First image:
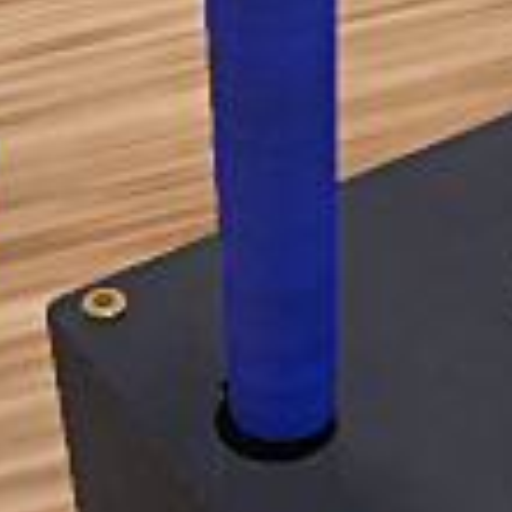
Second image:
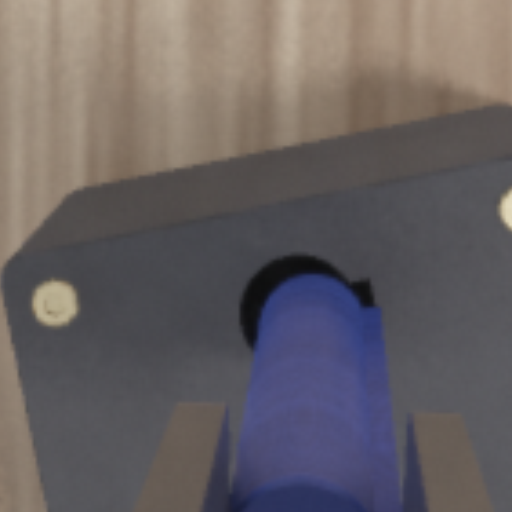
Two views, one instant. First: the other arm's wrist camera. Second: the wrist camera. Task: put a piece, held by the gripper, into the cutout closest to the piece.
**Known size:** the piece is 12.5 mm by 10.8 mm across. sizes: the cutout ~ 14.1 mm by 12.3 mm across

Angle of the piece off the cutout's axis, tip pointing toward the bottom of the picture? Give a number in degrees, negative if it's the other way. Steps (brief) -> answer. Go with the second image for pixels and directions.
Tip at (312, 326)
50 mm back along its center line: (306, 439)
If it were straight, that would be at (306, 439)
The difference has a component of 0.0 px toward the bottom of the picture
At about 12.3 px/mm, that's 0.0 / 12.3 = 0.0 mm
Its tail end leans asin(0.0 / 50) = 0° that way
Final answer: 0

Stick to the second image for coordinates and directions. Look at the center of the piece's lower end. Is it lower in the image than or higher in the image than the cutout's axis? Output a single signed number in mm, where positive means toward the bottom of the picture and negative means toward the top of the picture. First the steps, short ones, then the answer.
Tip at (312, 326), cutout at (298, 314)
Gap along the axis ≈ 0.2 mm
Pushed straight in, it lands at (312, 325)
Its miss has a component of 11.5 px toward the bottom of the picture
Scale that way ≈ 9.71 px/mm
Offset = 11.5 / 9.71 = 1.2 mm
Final answer: +1.2

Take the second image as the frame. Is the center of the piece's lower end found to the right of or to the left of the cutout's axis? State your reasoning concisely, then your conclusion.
Tip at (312, 326), cutout at (298, 314)
Gap along the axis ≈ 0.2 mm
Pushed straight in, it lands at (312, 325)
Its miss has a component of 13.8 px to the right
Scale that way ≈ 9.69 px/mm
Offset = 13.8 / 9.69 = 1.4 mm
Final answer: Right
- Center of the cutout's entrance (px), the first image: (276, 419)
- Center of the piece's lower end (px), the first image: (282, 406)
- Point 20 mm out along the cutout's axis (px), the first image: (270, 260)
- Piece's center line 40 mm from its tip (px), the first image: (272, 55)
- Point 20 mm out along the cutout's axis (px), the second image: (295, 352)
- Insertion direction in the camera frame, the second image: [0.03, -0.03, 1.00]
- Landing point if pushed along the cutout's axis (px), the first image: (282, 407)
